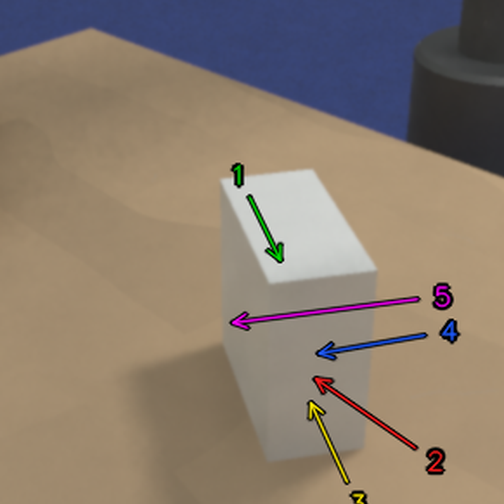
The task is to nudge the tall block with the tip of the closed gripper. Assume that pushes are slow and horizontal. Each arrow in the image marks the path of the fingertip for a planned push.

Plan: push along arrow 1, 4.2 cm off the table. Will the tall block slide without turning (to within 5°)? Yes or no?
Yes
